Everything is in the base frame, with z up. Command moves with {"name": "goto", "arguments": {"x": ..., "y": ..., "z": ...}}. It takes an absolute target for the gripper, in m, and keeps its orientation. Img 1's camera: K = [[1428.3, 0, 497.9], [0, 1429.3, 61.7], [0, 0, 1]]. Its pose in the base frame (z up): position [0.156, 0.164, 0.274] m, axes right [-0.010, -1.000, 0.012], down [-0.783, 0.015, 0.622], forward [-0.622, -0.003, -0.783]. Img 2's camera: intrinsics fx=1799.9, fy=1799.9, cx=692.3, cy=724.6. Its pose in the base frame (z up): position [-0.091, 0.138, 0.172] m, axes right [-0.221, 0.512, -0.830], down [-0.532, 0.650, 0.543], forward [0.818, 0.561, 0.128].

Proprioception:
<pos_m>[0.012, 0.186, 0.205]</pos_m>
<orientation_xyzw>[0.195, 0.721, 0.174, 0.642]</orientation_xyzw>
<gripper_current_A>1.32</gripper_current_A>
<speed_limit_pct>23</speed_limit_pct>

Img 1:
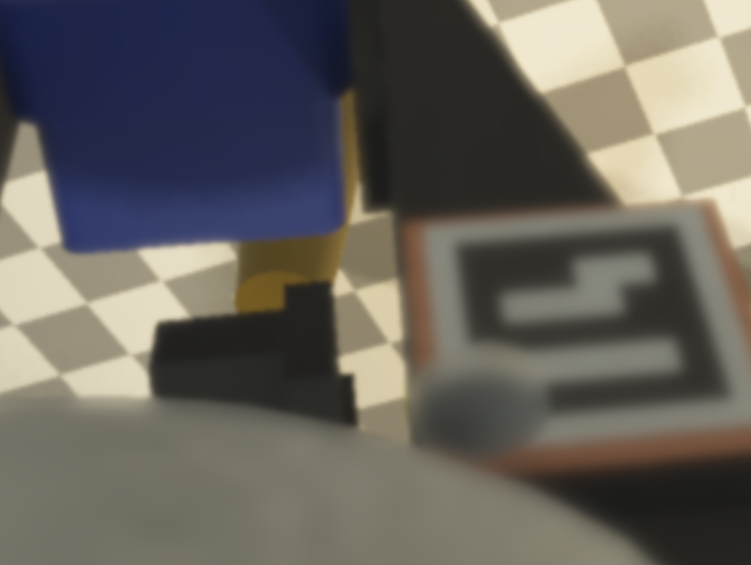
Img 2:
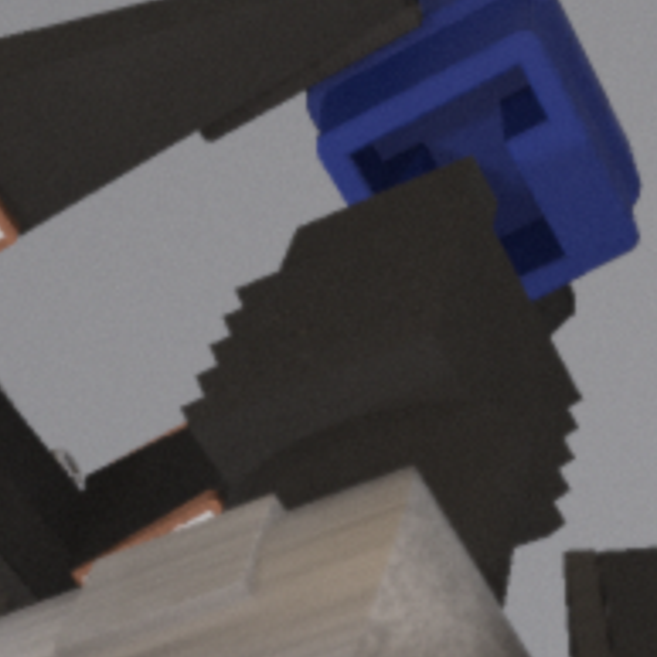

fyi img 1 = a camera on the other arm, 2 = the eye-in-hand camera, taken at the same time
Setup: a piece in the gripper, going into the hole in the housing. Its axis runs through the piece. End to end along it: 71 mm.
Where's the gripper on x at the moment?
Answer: 0.012
